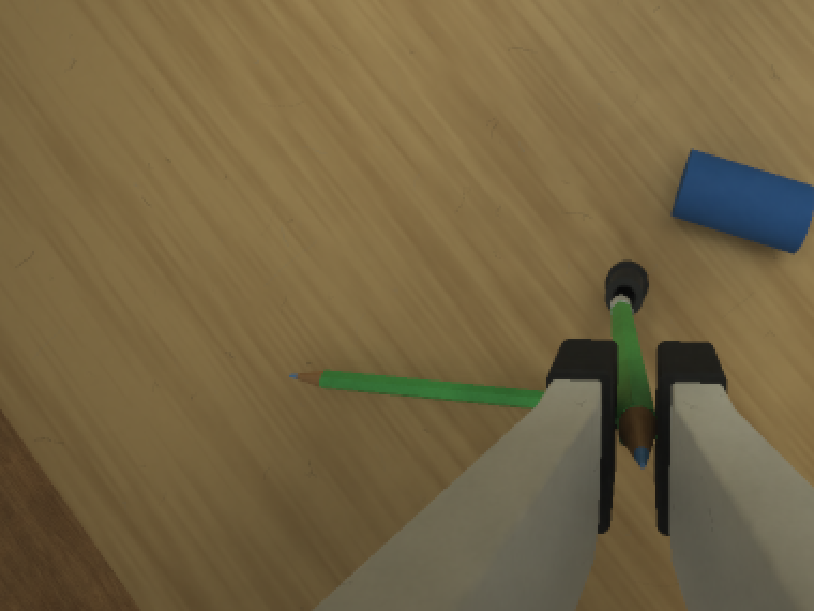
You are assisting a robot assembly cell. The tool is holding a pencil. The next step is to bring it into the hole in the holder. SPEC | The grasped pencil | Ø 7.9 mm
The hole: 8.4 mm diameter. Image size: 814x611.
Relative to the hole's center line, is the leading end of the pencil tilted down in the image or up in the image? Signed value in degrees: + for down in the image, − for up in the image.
2
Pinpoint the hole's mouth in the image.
[624, 297]
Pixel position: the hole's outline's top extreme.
[624, 286]
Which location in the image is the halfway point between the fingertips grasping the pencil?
[636, 408]
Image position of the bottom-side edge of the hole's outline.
[624, 308]
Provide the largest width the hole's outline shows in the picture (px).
22 px
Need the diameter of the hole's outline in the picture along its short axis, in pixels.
21 px
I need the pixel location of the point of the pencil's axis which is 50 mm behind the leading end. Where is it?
[624, 333]
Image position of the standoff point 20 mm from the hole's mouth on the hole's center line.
[622, 307]
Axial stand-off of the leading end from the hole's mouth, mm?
Hard to tell from nearly end-on: about 4 to 30 mm. A look from the side would help.
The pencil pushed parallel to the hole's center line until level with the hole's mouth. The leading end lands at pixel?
[621, 300]
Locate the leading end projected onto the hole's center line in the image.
[623, 302]
